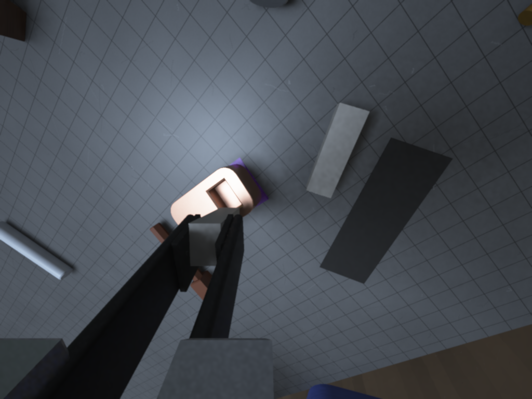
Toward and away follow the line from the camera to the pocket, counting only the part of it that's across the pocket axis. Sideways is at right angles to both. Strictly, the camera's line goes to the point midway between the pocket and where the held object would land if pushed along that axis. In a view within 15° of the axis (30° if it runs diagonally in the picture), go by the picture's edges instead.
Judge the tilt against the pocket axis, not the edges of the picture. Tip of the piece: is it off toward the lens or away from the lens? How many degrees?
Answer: Away from the lens, 18°

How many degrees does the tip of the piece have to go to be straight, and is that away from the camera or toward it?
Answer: 18°, toward the camera

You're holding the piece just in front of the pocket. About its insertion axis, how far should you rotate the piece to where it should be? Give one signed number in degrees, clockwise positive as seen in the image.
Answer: -33°

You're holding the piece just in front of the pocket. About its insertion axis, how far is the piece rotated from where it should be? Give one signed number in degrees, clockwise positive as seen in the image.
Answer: +33°

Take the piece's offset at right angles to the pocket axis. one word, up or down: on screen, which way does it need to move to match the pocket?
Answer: up

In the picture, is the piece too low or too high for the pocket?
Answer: It's too low in the picture.

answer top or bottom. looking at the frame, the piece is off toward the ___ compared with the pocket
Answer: bottom
